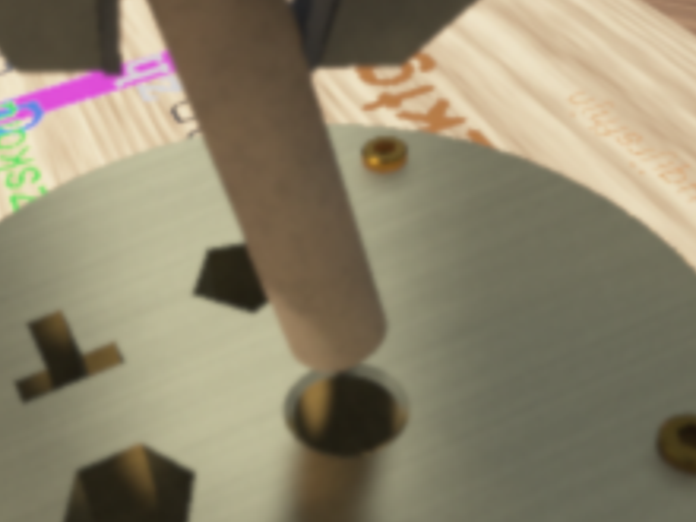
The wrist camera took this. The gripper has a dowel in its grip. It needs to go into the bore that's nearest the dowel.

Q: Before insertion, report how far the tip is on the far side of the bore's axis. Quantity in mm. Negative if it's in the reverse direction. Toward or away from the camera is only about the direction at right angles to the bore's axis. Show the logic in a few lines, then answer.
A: Tip at [340, 341], bore at [345, 408]
Gap along the axis ≈ 6.0 mm
Pushed straight in, it lands at [342, 380]
Its miss has a component of 27.7 px away from the camera
Scale that way ≈ 7.33 px/mm
Offset = 27.7 / 7.33 = 3.8 mm
So: 3.8
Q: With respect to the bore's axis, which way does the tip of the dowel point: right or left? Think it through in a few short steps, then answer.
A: Tip at [340, 341]
30 mm back along its center line: [253, 100]
If it were straight, that would be at [323, 83]
The difference has a component of 70.6 px left
At about 12.5 px/mm, that's 70.6 / 12.5 = 5.6 mm
Its upper end leans asin(5.6 / 30) = 11° that way, so its tip points right
So: right
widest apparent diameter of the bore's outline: 108 px
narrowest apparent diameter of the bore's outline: 81 px
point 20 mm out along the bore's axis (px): [336, 262]
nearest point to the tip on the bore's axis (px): [343, 368]
